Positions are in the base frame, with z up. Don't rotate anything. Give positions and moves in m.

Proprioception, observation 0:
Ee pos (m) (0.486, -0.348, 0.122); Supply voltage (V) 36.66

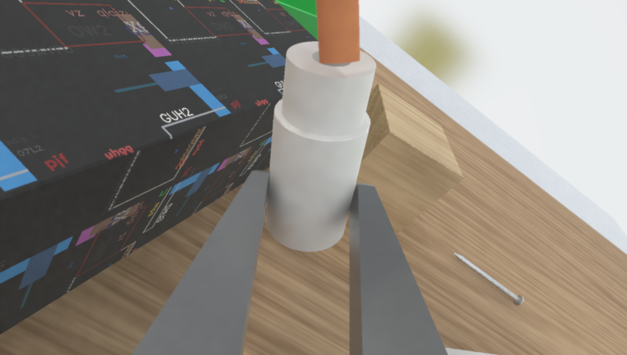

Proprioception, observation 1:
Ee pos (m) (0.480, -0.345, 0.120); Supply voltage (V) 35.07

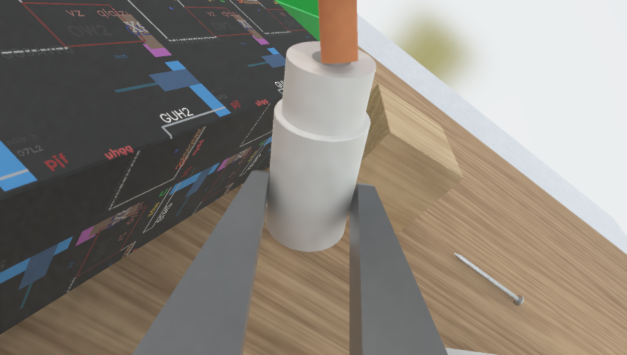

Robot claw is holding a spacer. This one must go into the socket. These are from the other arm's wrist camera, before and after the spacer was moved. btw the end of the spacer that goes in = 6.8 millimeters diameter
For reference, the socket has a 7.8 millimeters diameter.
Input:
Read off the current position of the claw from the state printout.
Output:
(0.480, -0.345, 0.120)

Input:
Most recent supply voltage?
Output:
35.07 V

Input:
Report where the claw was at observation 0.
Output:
(0.486, -0.348, 0.122)
